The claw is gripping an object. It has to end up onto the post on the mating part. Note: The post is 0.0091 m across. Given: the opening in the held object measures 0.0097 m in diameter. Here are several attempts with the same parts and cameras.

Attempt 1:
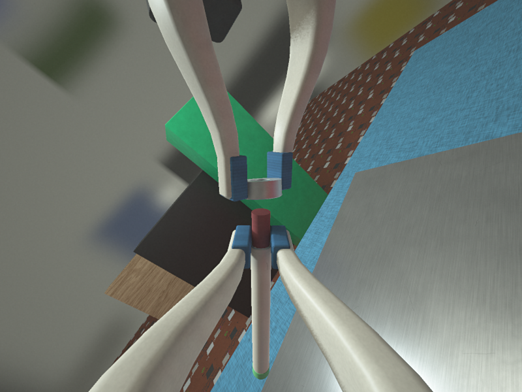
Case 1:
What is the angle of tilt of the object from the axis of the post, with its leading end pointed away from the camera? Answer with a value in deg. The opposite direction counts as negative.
-8
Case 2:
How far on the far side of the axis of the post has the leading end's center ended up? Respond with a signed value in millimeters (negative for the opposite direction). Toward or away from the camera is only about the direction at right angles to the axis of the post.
3
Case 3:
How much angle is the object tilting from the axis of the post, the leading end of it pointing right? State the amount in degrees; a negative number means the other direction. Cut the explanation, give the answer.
3
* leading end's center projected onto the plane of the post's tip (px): (261, 209)

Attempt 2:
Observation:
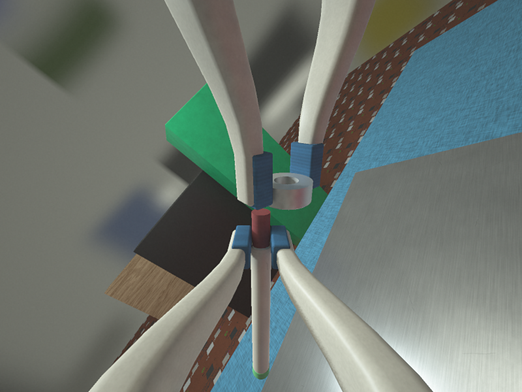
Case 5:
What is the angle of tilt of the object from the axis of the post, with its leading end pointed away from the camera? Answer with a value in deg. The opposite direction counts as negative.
6
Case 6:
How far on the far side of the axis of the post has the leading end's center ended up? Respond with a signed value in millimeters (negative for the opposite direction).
-12
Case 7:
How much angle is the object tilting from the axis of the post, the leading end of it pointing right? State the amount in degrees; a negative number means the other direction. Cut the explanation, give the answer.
1
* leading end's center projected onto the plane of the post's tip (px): (284, 222)

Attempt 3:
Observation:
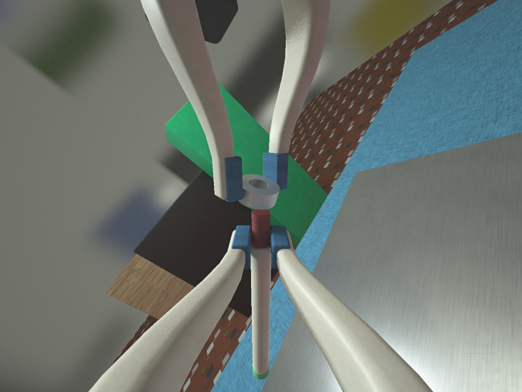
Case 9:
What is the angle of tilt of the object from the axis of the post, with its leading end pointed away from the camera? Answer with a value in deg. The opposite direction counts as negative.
13
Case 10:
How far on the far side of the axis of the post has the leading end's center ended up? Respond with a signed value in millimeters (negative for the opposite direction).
4
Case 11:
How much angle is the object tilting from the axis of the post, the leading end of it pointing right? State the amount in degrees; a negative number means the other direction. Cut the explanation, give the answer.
-12
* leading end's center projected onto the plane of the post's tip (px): (255, 209)
